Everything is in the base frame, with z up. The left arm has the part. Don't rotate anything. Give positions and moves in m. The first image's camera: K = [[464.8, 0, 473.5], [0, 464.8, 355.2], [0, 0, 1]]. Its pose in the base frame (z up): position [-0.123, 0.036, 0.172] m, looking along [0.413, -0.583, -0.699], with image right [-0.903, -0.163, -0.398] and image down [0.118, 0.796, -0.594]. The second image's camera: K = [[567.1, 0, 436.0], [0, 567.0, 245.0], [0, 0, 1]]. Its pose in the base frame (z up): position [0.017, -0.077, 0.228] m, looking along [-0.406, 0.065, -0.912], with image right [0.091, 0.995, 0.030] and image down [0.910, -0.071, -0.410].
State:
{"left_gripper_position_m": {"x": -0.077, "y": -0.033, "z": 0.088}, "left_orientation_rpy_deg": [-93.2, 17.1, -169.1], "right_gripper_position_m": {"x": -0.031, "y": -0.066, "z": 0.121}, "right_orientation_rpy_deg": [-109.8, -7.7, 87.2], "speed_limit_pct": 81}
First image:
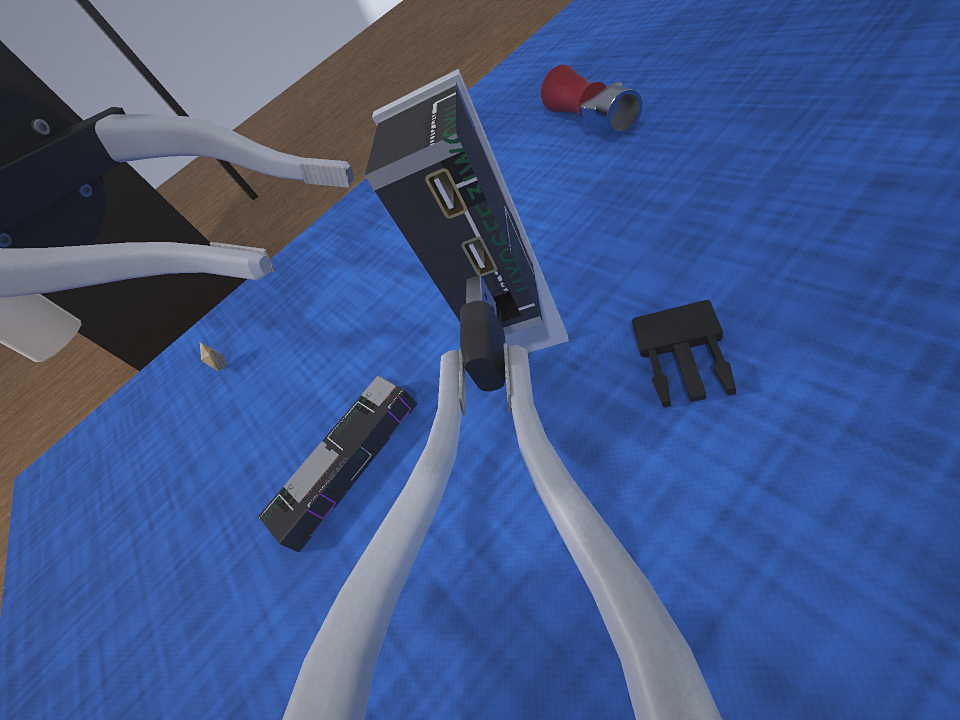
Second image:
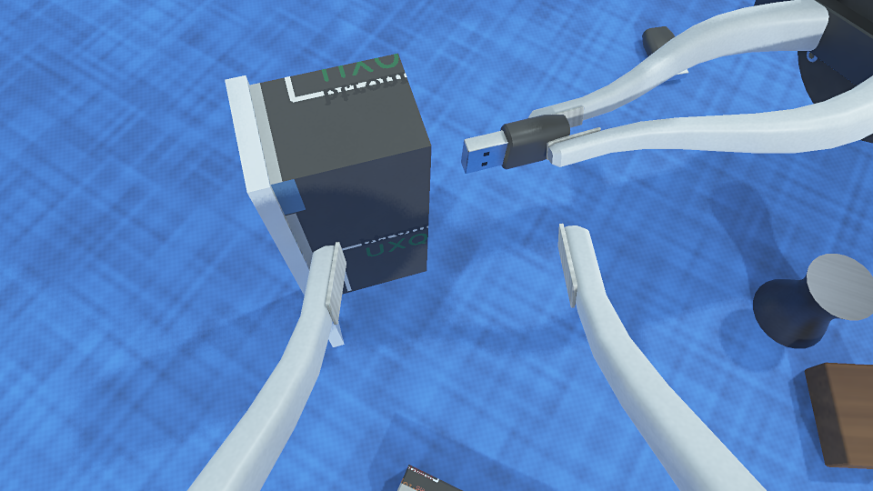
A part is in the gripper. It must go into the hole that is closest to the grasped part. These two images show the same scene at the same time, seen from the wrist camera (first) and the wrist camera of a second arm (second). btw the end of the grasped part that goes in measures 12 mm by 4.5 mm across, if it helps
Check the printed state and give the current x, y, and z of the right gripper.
{"x": -0.031, "y": -0.066, "z": 0.121}

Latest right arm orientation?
[-109.8, -7.7, 87.2]
